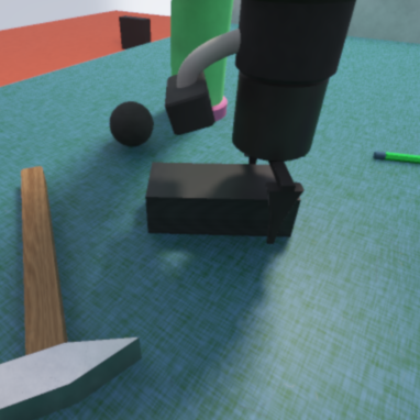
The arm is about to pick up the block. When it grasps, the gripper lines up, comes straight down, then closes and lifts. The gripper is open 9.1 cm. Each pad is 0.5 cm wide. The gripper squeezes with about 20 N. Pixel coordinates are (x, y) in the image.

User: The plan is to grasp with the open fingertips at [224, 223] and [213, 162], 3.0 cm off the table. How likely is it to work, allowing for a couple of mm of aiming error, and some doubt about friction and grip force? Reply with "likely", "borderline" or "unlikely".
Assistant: likely
